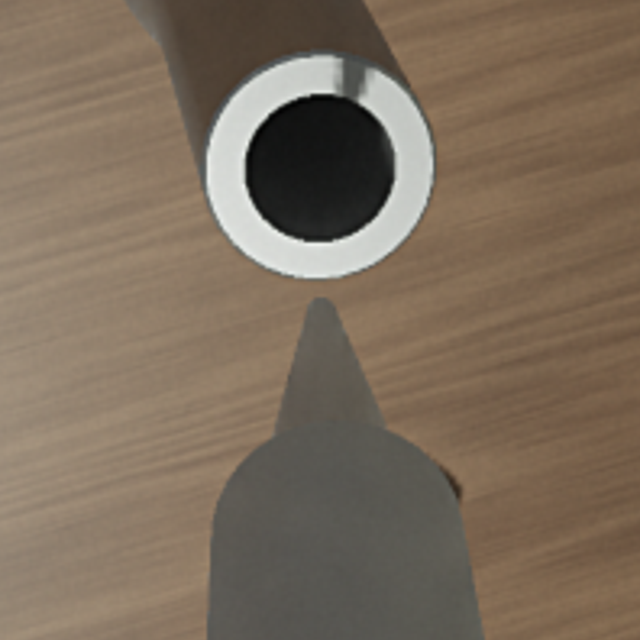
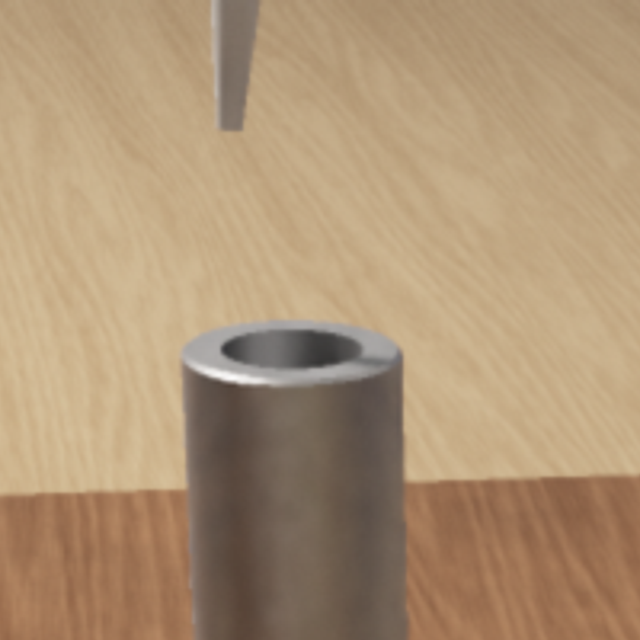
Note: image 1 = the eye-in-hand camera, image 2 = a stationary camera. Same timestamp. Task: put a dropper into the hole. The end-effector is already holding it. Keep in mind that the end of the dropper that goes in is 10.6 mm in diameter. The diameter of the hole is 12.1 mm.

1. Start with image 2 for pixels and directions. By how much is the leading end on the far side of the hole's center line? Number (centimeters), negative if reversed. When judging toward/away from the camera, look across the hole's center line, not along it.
0.32
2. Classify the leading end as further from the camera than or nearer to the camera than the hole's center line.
Further
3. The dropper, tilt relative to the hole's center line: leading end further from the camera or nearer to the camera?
Nearer
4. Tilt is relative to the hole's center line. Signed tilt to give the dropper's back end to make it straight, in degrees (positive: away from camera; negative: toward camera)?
-5°
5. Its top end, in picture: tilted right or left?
right
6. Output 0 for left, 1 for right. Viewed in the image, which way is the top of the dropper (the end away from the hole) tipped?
1
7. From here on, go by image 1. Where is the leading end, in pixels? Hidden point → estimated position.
[321, 311]
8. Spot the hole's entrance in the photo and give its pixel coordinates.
[320, 169]
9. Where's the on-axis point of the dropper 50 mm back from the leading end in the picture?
[338, 550]
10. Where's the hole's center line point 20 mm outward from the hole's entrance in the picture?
[353, 250]
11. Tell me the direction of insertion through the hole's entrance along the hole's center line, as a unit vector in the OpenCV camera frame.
[-0.17, -0.45, 0.88]
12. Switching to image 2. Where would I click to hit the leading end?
[229, 129]
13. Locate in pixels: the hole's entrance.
[292, 348]
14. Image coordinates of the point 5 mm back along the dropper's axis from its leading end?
[232, 70]
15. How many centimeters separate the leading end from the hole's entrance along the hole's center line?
1.84 cm
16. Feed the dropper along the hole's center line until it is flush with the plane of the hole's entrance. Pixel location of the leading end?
[237, 338]
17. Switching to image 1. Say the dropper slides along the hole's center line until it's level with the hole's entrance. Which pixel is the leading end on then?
[293, 232]
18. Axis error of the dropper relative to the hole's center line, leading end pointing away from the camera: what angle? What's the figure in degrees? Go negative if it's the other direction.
5
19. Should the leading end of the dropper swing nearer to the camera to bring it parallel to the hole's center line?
Yes
